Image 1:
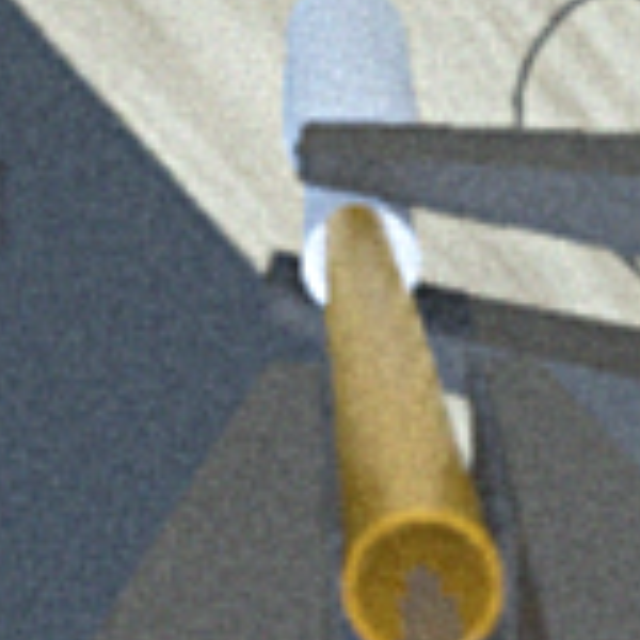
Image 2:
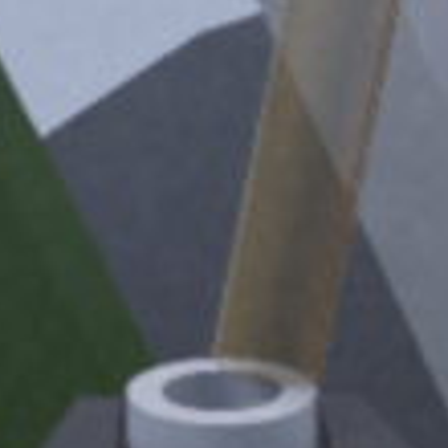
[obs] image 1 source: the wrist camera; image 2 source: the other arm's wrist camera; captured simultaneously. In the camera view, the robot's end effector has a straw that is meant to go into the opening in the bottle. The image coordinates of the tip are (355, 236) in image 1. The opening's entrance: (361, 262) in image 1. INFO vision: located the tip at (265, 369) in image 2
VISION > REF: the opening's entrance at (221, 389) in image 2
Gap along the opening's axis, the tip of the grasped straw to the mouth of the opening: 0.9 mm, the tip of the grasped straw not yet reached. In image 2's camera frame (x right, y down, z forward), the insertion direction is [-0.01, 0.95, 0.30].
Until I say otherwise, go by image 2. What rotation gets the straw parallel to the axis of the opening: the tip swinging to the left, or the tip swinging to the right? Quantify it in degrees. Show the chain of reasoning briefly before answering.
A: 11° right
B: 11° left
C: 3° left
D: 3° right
Tip at (265, 369)
20 mm back along its center line: (323, 91)
If it were straight, that would be at (266, 88)
The difference has a component of 57.2 px to the right
At about 14.83 px/mm, that's 57.2 / 14.83 = 3.9 mm
Its rear end leans asin(3.9 / 20) = 11° that way, so its tip points to the left
Answer: A

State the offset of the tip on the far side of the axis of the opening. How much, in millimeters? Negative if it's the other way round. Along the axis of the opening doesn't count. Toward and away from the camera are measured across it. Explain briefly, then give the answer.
Image 2: tip at (265, 369), opening at (221, 389)
Image 1: tip at (355, 236), opening at (361, 262)
Let g be the gap along the axis, d the offset away from image 2's camera, and s the offset to the right in image 2
s ≈ 3.1 mm
In image 2 it looks 1.4 mm out along the axis: 0.94 g + 0.34 d = 1.4
In image 1 it looks -0.4 mm across the axis (right is positive): -0.94 d + 0.35 s = -0.4
Solving: g = 0.9 mm, d = 1.6 mm
Answer: 1.6

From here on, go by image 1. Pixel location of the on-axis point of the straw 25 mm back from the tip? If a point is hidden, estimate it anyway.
(360, 263)

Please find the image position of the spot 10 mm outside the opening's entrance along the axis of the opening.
(363, 291)

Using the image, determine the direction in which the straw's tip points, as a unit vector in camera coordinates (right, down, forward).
[-0.10, -0.08, 0.99]

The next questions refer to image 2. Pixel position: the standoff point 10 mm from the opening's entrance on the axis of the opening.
(221, 251)

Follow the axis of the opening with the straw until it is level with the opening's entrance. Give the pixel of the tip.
(265, 382)

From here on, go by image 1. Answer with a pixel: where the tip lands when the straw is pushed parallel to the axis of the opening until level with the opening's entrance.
(355, 234)
